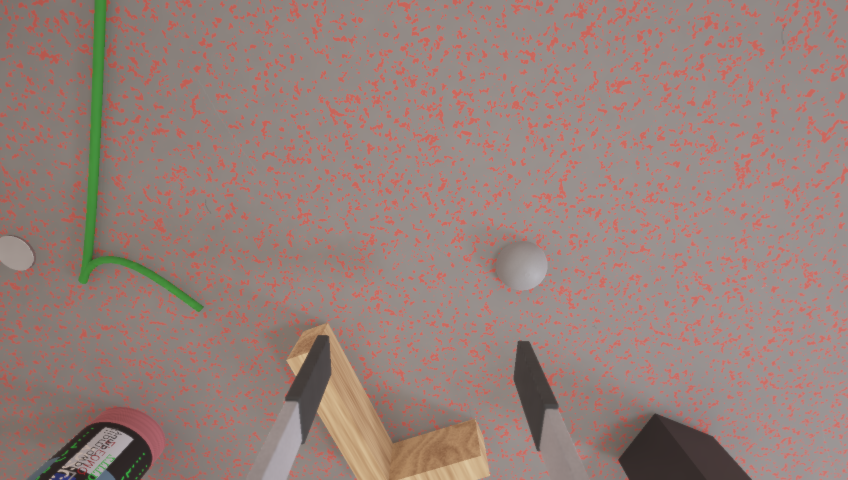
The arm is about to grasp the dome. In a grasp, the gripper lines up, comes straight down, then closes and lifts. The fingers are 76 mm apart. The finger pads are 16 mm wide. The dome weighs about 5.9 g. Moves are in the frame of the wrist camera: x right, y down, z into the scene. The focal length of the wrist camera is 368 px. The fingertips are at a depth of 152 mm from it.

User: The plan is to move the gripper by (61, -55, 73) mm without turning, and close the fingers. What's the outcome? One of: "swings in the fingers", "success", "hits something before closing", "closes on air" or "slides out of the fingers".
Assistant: closes on air

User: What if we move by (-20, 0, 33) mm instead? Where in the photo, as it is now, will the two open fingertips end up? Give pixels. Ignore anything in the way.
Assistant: (308, 334) and (459, 338)

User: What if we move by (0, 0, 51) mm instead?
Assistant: (354, 326) and (492, 329)
